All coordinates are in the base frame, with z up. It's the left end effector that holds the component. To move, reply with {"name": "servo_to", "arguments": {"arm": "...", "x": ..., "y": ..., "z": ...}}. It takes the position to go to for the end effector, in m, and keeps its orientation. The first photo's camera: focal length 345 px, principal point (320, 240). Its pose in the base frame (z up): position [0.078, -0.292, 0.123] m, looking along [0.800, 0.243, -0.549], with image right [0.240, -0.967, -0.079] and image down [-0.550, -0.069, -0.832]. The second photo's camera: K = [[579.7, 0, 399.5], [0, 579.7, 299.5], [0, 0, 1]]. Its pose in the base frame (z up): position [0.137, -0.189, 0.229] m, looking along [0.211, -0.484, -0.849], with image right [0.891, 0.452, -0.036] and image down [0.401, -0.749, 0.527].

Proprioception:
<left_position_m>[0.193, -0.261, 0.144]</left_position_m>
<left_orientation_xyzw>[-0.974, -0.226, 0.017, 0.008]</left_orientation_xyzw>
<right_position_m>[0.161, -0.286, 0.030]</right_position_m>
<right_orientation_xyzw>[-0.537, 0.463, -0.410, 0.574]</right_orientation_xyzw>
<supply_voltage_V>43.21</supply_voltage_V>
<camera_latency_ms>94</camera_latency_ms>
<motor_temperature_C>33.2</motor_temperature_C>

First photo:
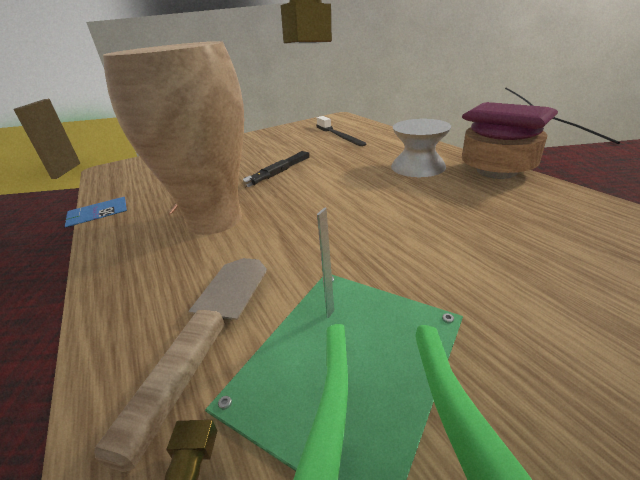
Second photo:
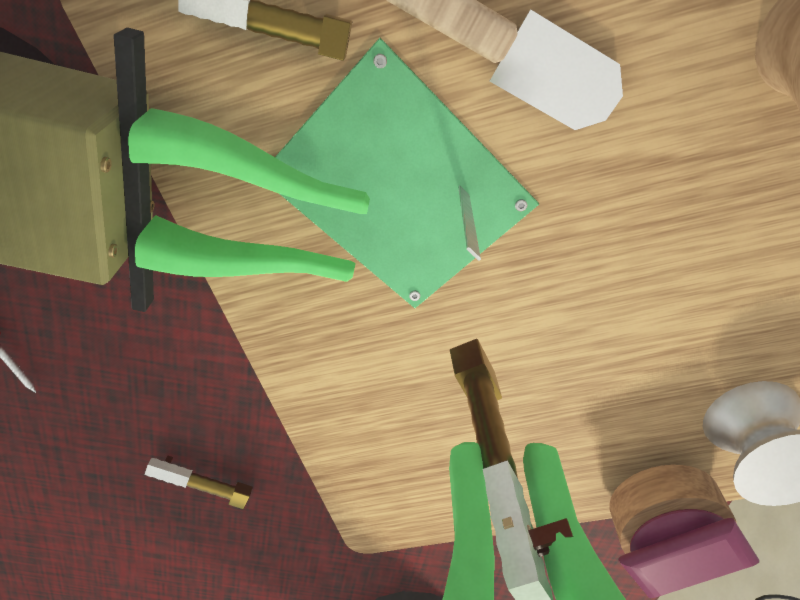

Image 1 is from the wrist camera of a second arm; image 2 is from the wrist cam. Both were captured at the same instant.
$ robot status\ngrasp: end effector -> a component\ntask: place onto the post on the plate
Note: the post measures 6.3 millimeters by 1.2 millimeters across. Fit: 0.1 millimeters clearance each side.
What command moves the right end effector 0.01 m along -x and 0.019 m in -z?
{"name": "servo_to", "arguments": {"arm": "right", "x": 0.151, "y": -0.286, "z": 0.011}}
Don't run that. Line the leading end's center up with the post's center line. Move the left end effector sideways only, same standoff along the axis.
{"name": "servo_to", "arguments": {"arm": "left", "x": 0.197, "y": -0.260, "z": 0.144}}
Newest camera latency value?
94 ms
